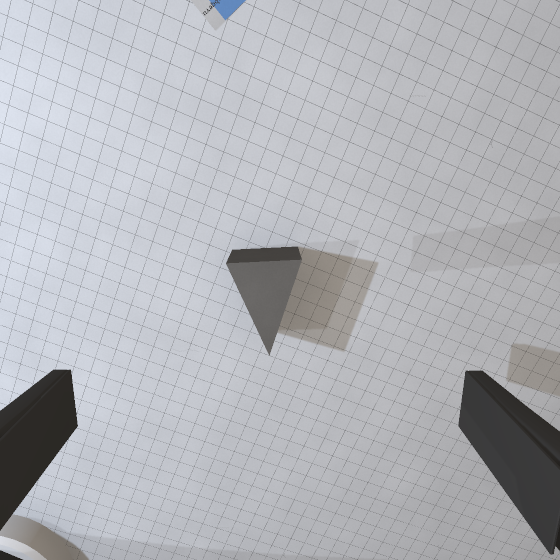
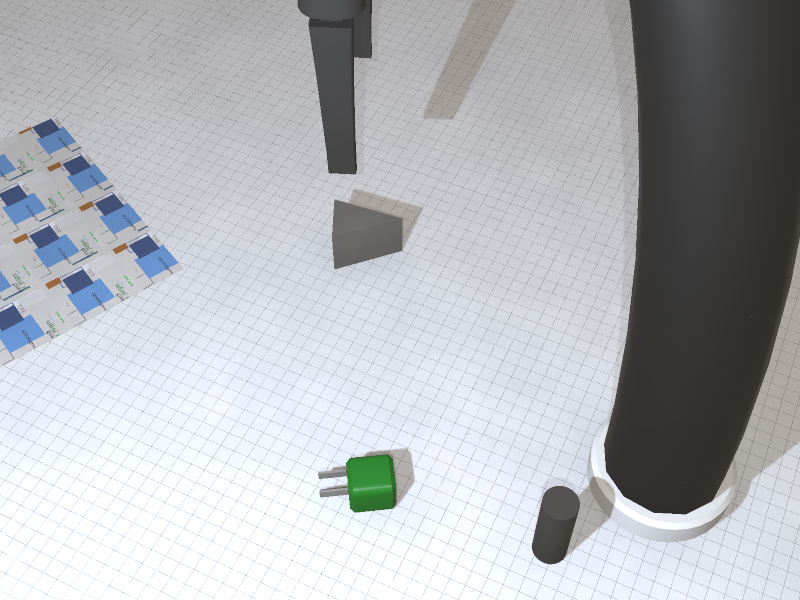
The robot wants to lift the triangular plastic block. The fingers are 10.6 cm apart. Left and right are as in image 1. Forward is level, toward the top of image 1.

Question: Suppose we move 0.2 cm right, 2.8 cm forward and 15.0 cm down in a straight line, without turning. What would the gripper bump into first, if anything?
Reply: The table
